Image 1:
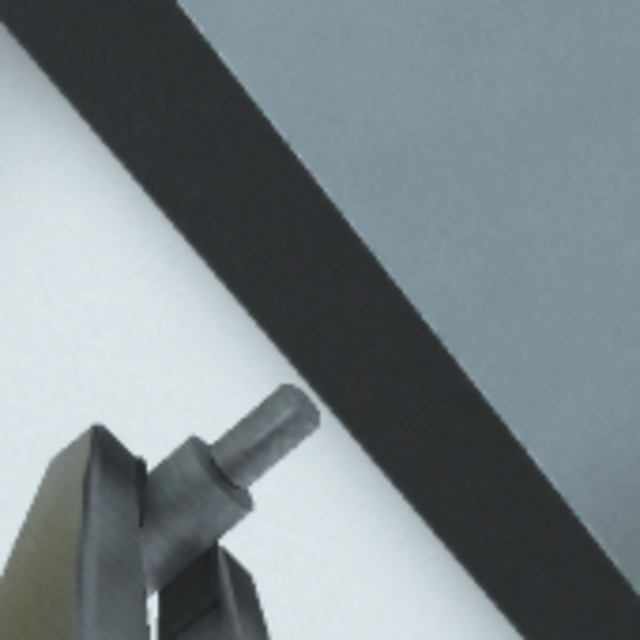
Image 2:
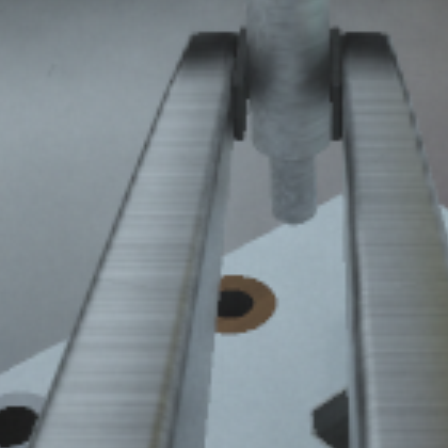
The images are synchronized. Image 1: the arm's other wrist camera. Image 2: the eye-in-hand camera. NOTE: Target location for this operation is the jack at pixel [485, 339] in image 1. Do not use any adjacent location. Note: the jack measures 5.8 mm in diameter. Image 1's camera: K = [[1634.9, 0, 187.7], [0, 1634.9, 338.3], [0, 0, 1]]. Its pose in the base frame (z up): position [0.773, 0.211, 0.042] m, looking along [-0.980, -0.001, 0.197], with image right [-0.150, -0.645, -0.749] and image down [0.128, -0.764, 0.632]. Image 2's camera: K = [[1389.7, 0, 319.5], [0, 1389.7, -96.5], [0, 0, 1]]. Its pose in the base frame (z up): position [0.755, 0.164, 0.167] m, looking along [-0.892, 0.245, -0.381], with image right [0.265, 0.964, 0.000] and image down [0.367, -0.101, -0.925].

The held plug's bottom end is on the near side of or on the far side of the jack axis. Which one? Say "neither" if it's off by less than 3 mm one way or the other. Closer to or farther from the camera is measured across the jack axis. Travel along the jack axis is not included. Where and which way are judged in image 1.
Near side
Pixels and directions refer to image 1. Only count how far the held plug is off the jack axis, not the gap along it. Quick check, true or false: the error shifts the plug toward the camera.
True
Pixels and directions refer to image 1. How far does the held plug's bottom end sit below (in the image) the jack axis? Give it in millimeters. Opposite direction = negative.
-6.3
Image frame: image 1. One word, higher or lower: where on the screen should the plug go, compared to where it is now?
lower
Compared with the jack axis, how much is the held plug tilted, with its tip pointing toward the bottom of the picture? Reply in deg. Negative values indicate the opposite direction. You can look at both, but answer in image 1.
-1
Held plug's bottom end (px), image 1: (307, 400)
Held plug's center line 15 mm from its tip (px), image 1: (191, 498)
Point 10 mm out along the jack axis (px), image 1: (405, 403)
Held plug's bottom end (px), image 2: (294, 215)
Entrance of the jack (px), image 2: (231, 304)
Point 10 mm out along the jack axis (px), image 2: (229, 239)
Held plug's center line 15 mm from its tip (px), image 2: (290, 108)
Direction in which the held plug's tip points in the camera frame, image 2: [0.02, 0.92, 0.38]
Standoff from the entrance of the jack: 16.3 mm
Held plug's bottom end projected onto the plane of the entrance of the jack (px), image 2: (295, 324)
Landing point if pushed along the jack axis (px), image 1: (440, 291)
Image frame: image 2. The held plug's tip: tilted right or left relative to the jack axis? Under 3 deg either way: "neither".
neither
